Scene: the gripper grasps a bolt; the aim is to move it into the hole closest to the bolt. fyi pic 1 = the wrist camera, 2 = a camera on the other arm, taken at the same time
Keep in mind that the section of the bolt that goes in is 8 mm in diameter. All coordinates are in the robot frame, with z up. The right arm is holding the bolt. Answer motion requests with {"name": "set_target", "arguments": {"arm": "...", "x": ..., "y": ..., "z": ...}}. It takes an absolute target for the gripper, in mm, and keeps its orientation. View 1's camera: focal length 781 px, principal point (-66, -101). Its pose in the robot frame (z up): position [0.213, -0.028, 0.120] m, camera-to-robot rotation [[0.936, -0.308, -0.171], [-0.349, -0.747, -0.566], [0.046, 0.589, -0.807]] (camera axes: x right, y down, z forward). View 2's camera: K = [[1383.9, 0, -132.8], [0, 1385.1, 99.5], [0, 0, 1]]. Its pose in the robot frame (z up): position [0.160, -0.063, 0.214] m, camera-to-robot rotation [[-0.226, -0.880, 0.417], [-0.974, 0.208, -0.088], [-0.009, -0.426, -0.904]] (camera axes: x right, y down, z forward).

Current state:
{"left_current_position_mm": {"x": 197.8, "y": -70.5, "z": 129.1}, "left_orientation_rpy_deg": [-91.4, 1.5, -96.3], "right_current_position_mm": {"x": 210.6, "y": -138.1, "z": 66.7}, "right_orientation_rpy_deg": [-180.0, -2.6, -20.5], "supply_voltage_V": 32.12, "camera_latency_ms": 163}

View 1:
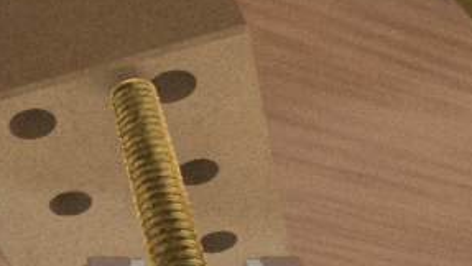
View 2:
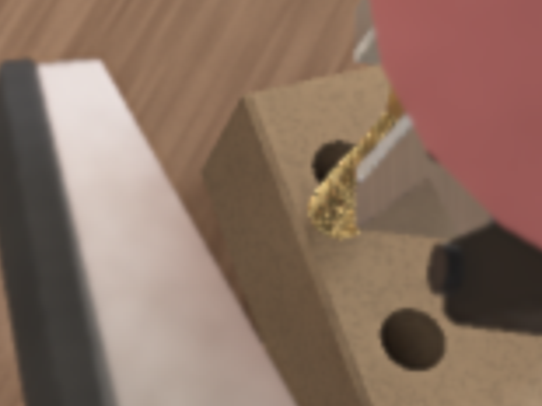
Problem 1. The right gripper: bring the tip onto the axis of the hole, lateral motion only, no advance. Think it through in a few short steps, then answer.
Now at {"x": 210.6, "y": -138.1, "z": 66.7}
Move by {"x": 6.7, "y": -4.4, "z": 0.0}
x: 210.6 + 6.7 = 217.3
y: -138.1 - 4.4 = -142.5
z: 66.7 + 0.0 = 66.7
Final answer: {"name": "set_target", "arguments": {"arm": "right", "x": 217.3, "y": -142.5, "z": 66.7}}
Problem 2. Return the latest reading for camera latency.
163 ms
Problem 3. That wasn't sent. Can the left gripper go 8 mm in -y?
{"name": "set_target", "arguments": {"arm": "left", "x": 197.8, "y": -78.5, "z": 129.1}}
